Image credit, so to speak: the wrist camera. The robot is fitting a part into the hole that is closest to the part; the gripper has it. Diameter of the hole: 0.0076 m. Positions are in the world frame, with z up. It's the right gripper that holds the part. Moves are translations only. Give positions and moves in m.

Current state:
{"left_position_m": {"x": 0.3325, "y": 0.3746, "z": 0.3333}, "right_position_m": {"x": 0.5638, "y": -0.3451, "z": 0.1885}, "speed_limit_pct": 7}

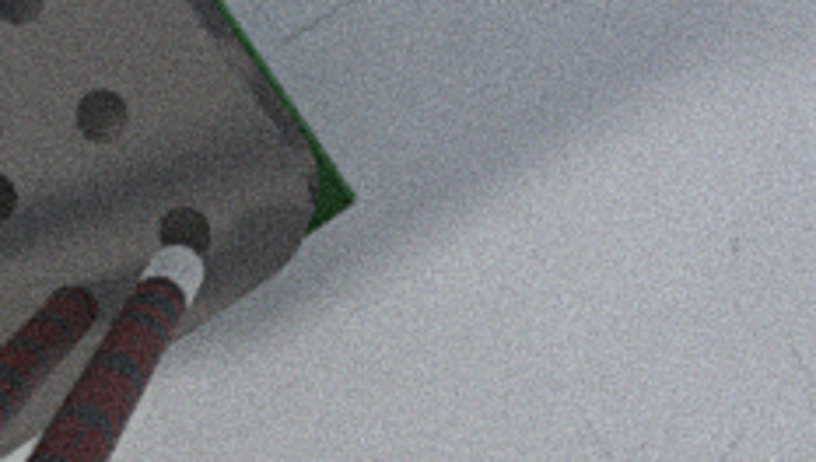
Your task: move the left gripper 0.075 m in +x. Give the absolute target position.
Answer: {"x": 0.4075, "y": 0.3746, "z": 0.3333}
